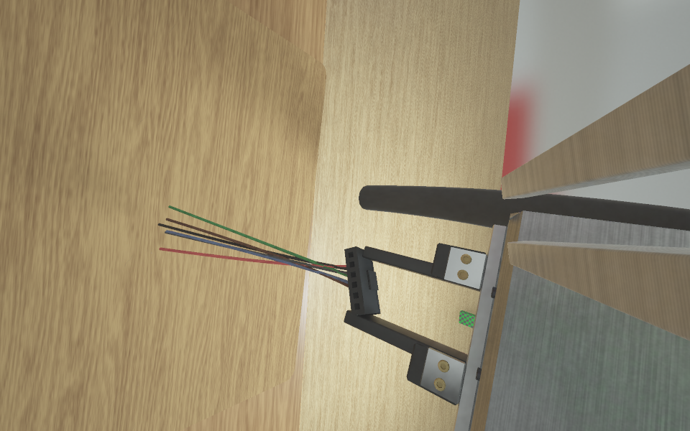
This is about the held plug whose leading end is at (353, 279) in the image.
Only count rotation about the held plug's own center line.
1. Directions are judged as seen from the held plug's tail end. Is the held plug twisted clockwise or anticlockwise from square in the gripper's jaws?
clockwise
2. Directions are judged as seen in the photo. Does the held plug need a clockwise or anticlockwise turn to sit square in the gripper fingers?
clockwise
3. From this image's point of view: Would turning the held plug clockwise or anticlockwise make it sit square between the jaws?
clockwise
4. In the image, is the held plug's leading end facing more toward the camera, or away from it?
toward
